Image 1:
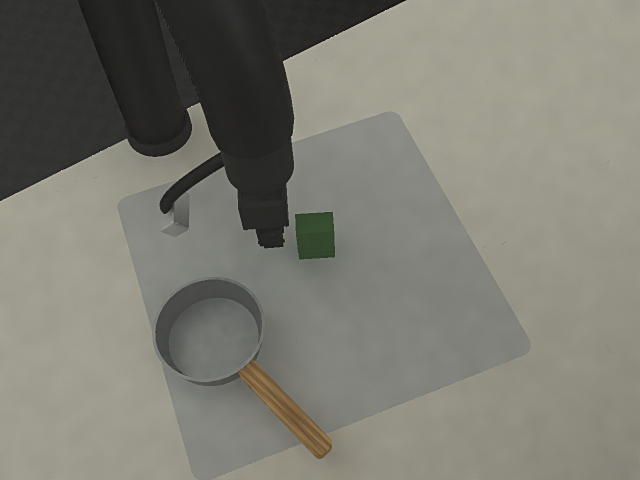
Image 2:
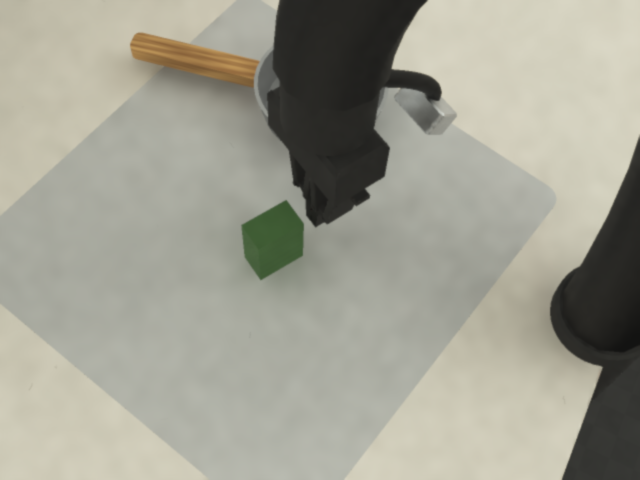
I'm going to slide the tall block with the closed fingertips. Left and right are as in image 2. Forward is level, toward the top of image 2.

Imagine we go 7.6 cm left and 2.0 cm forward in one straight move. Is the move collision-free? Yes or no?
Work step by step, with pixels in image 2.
Path of the gripper's tip: (321, 214) to (236, 194)
Height above the table: 2.5 cm to 2.5 cm
After 2.1 cm, a finger hits the tall block at (287, 201).
Answer: No
